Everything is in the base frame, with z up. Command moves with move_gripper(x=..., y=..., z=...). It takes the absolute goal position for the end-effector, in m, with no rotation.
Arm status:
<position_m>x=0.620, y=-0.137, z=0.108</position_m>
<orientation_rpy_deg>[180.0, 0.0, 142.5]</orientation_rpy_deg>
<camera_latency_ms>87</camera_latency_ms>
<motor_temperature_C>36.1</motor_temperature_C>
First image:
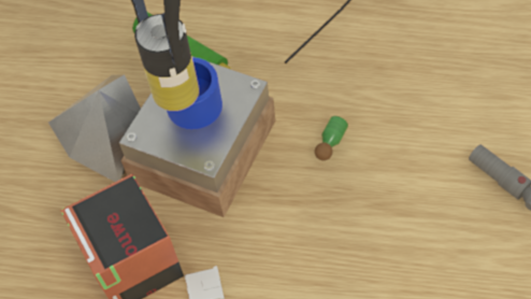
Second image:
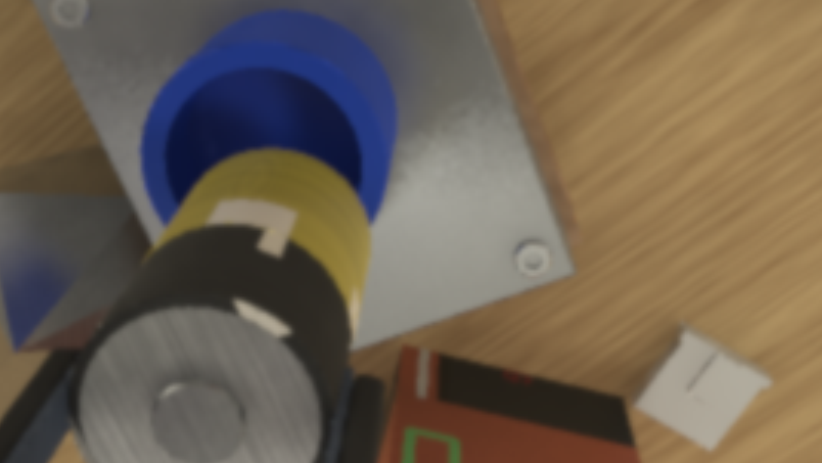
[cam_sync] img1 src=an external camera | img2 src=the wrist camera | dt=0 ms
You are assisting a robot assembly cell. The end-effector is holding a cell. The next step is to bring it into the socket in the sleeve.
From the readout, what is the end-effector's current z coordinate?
0.108 m
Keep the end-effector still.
move_gripper(x=0.620, y=-0.137, z=0.108)
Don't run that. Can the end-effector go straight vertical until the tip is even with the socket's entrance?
move_gripper(x=0.620, y=-0.137, z=0.108)
